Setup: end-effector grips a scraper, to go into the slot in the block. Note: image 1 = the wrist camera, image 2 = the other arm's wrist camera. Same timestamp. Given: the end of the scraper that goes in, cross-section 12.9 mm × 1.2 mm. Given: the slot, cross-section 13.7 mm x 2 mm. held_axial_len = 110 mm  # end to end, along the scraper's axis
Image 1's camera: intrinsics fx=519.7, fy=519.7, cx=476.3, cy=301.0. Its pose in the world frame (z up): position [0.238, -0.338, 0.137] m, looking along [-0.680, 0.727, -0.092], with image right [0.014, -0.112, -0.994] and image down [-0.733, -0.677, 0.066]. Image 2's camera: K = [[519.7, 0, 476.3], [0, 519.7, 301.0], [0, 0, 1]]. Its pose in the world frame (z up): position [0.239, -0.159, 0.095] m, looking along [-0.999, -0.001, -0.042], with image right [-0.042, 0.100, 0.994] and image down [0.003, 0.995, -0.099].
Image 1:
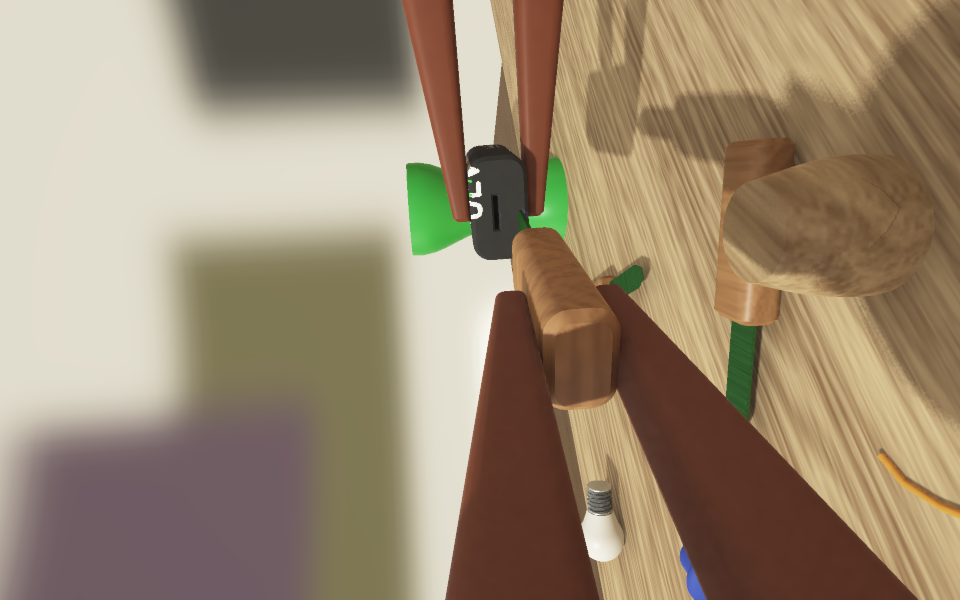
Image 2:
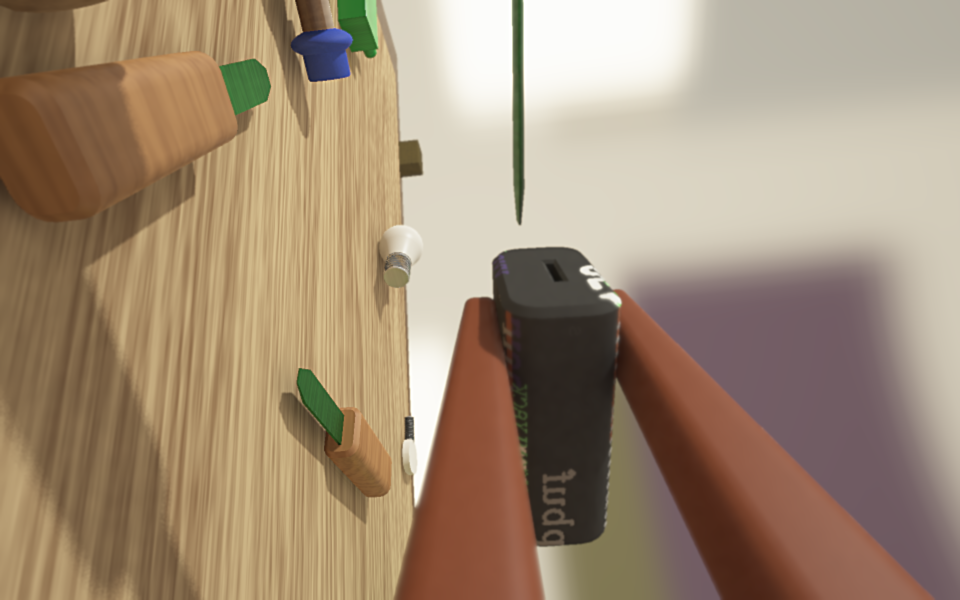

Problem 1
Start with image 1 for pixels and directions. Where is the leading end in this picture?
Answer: x=518, y=221

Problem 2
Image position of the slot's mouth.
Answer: x=496, y=213

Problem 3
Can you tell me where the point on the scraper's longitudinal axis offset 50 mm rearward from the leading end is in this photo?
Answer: x=537, y=263

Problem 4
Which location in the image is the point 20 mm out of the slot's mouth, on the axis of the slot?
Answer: x=500, y=223

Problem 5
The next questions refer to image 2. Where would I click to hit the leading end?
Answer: x=518, y=222

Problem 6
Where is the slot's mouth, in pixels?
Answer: x=554, y=269

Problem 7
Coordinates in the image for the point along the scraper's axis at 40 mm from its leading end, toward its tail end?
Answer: x=517, y=14

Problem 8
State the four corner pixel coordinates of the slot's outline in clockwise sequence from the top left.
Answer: x=544, y=260, x=553, y=260, x=564, y=280, x=555, y=280

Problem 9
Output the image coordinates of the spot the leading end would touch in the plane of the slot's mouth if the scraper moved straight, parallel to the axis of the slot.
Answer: x=519, y=269

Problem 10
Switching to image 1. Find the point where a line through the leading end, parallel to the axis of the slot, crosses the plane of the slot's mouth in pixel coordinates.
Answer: x=515, y=216

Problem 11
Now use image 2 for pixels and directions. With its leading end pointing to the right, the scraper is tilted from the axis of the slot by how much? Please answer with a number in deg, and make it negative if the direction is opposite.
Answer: 0

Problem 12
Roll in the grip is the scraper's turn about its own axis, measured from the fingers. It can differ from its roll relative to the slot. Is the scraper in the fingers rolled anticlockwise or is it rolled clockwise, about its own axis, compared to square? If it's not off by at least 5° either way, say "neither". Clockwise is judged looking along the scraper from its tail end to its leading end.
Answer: neither

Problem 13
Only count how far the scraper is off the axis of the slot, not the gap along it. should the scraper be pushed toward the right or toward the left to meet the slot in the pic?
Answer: toward the right

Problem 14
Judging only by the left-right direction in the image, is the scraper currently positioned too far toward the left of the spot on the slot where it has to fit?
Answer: Yes

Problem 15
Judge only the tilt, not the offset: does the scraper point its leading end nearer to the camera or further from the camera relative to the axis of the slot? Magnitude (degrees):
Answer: Nearer, 2°

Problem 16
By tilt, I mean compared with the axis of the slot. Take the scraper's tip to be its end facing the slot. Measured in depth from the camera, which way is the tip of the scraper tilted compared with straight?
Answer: Toward the camera

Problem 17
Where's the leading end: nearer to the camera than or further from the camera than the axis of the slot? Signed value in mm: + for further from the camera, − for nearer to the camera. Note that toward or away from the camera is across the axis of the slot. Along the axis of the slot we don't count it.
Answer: 0.7

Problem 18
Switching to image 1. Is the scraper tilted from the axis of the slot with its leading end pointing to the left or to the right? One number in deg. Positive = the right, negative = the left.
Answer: 0
